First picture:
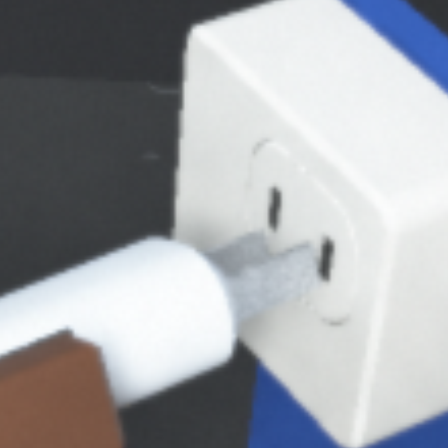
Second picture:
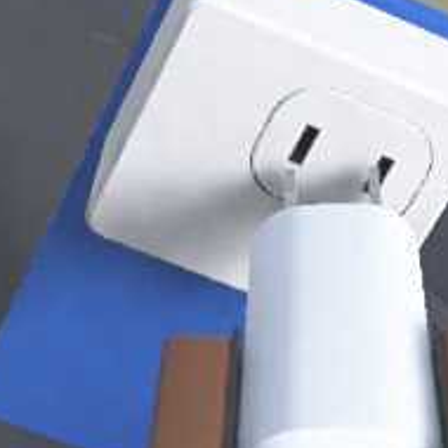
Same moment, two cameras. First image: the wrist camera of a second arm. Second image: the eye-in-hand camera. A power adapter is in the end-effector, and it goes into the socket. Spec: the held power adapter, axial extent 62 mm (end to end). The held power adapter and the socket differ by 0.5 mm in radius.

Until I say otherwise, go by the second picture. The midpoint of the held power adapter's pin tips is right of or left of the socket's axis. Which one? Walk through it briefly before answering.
Leading end at (332,182), socket at (341,160)
Gap along the axis ≈ 1.2 mm
Pushed straight in, it lands at (331,178)
Its miss has a component of 10.3 px left
Scale that way ≈ 6.5 px/mm
Offset = 10.3 / 6.5 = 1.6 mm
Final answer: Left
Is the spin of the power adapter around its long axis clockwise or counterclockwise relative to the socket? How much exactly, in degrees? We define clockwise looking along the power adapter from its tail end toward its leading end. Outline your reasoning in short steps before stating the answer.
Across its leading end, its midline runs from (285,184) to (378,181)
Matched to the socket, that would run from (290,166) to (373,199)
So it's rolled about 28° counterclockwise
Final answer: Counterclockwise, 28°
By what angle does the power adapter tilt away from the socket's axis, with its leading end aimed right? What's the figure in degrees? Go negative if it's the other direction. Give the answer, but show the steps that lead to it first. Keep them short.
Leading end at (332,182)
50 mm back along its center line: (338,424)
If it were straight, that would be at (340,415)
The difference has a component of 2.2 px left
At about 8.48 px/mm, that's 2.2 / 8.48 = 0.3 mm
Its tail end leans asin(0.3 / 50) = 0° that way
Final answer: 0
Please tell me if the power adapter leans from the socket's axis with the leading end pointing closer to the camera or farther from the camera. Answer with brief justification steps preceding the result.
If it were straight, the power adapter would be seen about 33° from end-on
It's seen about 34° from end-on
Its tail end leans 34 - 33 = 1° farther from the camera, so its leading end points closer to the camera
Final answer: Closer
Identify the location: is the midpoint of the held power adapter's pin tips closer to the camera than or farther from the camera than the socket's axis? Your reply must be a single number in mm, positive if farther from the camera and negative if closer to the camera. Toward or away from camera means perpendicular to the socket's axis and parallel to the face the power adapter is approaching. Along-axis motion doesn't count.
3.2
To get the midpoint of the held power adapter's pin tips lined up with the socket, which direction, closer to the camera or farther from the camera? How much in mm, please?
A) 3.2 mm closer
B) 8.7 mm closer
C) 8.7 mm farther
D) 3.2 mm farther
A
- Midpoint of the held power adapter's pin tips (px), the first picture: (291,256)
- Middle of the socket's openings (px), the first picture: (300,233)
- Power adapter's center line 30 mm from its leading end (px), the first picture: (110,331)
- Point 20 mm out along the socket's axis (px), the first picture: (180,279)
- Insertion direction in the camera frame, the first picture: [0.84, -0.38, 0.39]
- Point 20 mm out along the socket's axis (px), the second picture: (345,237)
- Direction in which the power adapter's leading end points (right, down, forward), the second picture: [0.00, -0.42, 0.91]
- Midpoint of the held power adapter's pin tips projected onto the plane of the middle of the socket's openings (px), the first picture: (298,254)
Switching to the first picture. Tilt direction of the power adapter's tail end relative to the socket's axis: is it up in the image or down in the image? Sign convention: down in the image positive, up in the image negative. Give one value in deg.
1
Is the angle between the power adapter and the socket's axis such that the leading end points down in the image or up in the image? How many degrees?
Up, 1°
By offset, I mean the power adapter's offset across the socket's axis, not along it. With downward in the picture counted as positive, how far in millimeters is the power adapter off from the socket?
+2.5 mm
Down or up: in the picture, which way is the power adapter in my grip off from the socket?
down
